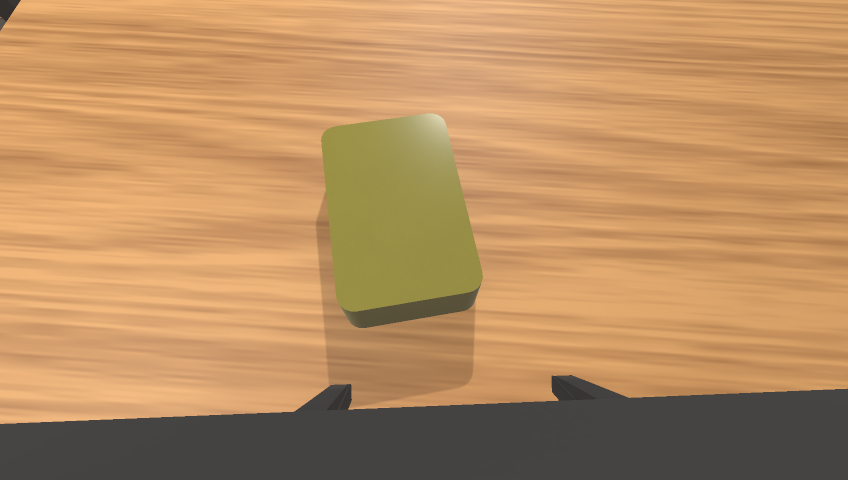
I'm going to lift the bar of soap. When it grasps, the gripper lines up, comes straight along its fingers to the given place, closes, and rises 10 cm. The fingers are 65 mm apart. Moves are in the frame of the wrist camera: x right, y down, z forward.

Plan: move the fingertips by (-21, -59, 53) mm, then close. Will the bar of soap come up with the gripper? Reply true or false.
true

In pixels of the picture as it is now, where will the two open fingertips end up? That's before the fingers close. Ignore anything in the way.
(324, 217) and (470, 212)

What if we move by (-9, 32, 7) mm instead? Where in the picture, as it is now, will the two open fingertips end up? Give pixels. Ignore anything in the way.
(327, 478) and (518, 469)

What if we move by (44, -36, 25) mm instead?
(478, 275) and (648, 269)
